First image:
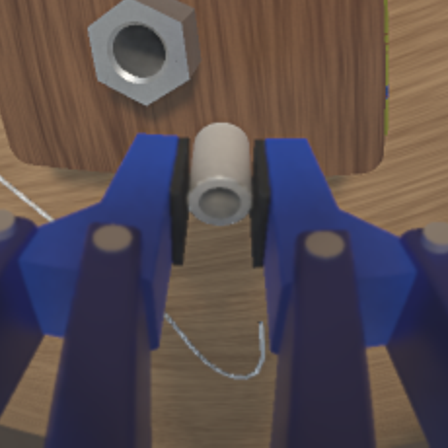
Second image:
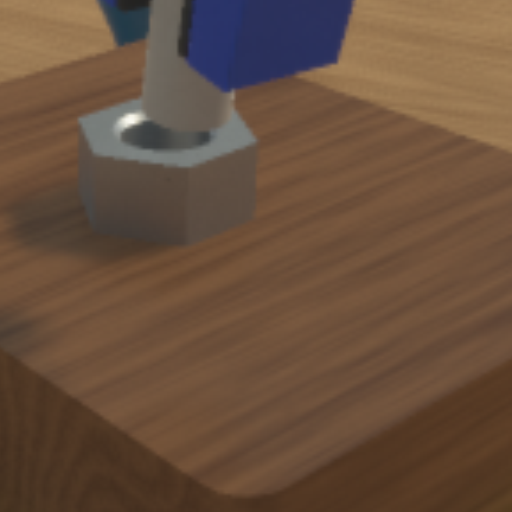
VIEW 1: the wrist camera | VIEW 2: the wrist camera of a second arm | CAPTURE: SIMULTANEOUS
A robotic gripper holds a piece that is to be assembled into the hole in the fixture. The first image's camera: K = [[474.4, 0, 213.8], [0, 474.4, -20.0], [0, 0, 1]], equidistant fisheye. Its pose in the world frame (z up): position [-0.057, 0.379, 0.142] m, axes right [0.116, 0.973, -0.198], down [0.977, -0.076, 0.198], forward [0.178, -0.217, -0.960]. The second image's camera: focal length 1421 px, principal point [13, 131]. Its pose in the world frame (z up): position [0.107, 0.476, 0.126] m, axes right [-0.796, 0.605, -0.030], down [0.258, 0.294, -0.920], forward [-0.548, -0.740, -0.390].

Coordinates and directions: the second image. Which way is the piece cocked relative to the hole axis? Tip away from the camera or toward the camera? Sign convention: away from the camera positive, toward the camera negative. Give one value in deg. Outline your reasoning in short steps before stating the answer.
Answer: If it were straight, the piece would be seen about 68° from end-on
It's seen about 60° from end-on
Its rear end leans 68 - 60 = 8° toward the camera, so its tip points away from the camera
Answer: 8

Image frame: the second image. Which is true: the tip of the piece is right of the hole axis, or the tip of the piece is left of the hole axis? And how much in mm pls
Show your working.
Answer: Tip at [186, 108], hole at [165, 129]
Gap along the axis ≈ 14.0 mm
Pushed straight in, it lands at [184, 209]
Its miss has a component of 19.7 px right
Scale that way ≈ 7.39 px/mm
Offset = 19.7 / 7.39 = 2.7 mm
Answer: right, 2.7 mm

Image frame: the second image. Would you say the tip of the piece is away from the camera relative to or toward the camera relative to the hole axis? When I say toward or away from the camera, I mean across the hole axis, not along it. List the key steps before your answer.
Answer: The second image: tip at [186, 108], hole at [165, 129]
The first image: tip at [221, 146], hole at [137, 53]
Let g be the gap along the axis, d the offset away from the second image's camera, and s the offset to the right in the second image
s ≈ 2.7 mm
In the second image it looks 2.7 mm out along the axis: 0.92 g + 0.39 d = 2.7
In the first image it looks 25.6 mm across the axis (down is positive): -0.99 d - 0.14 s = 25.6
Solving: g = 14.1 mm, d = -26.2 mm
Answer: toward
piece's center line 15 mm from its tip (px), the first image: [220, 190]
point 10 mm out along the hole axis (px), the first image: [120, 69]
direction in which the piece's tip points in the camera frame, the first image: [0.03, -0.22, 0.98]
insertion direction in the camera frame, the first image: [0.20, -0.20, 0.96]
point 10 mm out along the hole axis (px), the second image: [166, 64]
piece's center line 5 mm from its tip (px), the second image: [190, 73]
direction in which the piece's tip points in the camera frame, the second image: [-0.04, 0.85, 0.53]
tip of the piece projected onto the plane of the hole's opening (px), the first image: [232, 115]

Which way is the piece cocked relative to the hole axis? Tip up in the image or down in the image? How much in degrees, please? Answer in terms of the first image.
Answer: up, 1 degree
